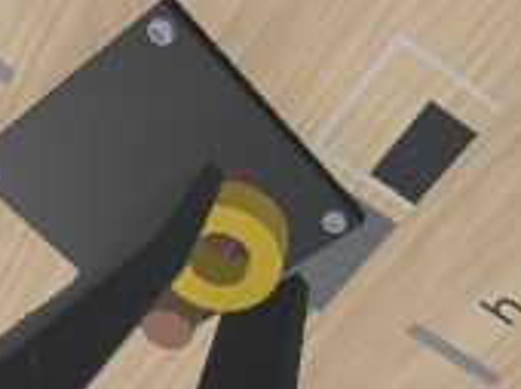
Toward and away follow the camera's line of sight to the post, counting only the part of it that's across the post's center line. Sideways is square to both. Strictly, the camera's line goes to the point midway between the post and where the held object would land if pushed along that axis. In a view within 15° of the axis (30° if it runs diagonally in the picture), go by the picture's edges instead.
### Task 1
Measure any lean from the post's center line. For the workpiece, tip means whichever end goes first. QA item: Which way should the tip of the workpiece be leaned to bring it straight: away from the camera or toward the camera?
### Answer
The tip should be leaned 5° toward the camera.
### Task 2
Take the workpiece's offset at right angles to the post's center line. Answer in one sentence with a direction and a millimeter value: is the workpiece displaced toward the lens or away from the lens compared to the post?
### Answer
It is displaced 35 mm toward the lens.
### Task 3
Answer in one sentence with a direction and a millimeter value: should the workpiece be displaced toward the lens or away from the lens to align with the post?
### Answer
It should be displaced 35 mm away from the lens.
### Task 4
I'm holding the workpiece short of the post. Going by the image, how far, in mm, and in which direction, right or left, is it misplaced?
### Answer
3 mm, right
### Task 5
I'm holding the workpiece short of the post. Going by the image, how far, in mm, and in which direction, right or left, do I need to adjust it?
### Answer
3 mm, left
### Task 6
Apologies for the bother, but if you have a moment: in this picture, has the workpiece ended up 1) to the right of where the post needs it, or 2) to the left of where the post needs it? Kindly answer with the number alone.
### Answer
1
